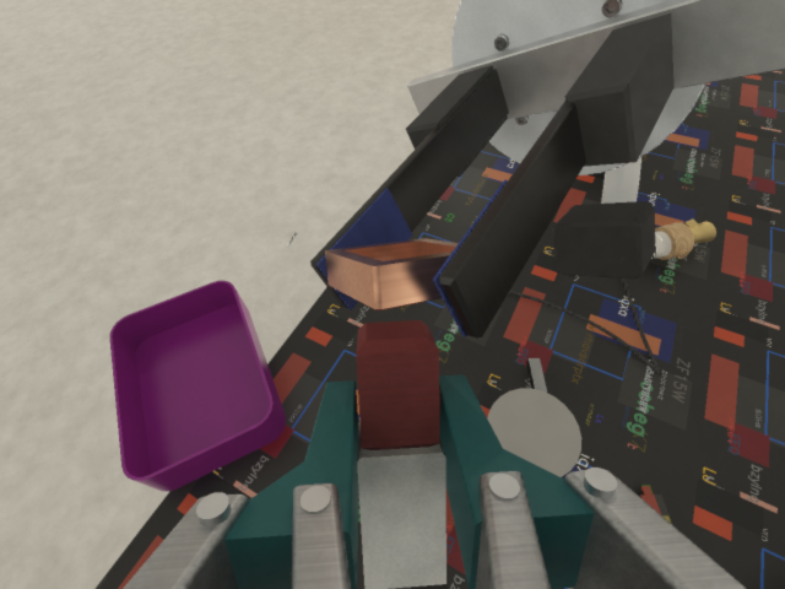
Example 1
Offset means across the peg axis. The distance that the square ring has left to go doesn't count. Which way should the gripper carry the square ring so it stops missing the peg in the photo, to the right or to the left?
It should carry it to the left.

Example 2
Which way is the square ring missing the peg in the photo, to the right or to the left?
It's missing it to the right.

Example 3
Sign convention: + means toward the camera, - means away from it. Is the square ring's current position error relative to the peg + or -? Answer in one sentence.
The error is -.

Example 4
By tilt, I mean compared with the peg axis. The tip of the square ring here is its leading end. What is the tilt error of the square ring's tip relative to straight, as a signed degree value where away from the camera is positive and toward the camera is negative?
+2°

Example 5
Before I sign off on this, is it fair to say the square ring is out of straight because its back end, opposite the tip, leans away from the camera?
No

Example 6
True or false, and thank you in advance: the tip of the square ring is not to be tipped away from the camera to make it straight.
True
